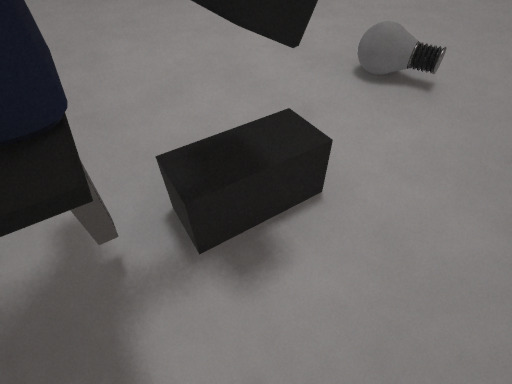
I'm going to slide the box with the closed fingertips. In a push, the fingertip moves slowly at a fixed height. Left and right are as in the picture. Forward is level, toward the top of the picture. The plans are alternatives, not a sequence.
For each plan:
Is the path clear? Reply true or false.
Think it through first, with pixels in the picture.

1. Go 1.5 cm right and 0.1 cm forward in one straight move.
Path of the gripper's tip: (106, 232) to (136, 230)
Height above the table: 2.6 cm to 2.6 cm
Nothing is in the way.
Answer: true

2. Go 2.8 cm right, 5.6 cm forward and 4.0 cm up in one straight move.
Path of the gripper's tip: (106, 232) to (164, 105)
Height above the table: 2.6 cm to 6.6 cm
Nothing is in the way.
Answer: true
